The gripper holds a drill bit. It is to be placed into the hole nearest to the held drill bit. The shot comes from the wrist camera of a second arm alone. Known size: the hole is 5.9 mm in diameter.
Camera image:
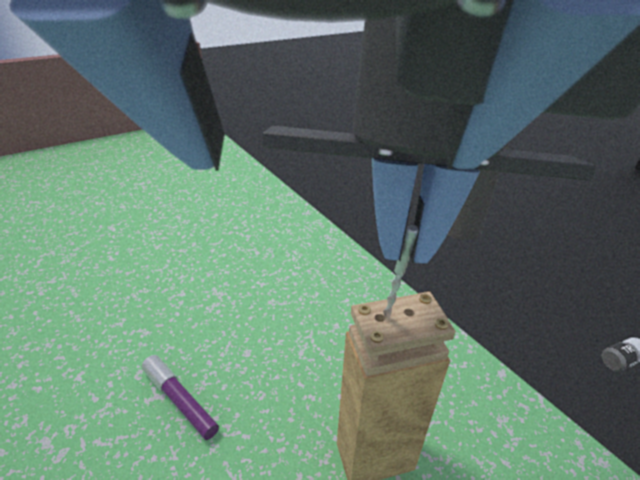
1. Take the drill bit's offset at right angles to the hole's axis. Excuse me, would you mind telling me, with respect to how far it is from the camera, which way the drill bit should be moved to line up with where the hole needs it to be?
Nearer the camera

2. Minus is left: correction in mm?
-3.0 mm

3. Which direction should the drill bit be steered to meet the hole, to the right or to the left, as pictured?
It should be steered to the left.

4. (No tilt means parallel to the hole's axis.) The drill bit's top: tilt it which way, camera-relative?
Away from the camera.

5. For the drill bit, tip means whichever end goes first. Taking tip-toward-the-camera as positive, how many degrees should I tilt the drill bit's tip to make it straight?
8 degrees

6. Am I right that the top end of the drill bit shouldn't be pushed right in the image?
Yes
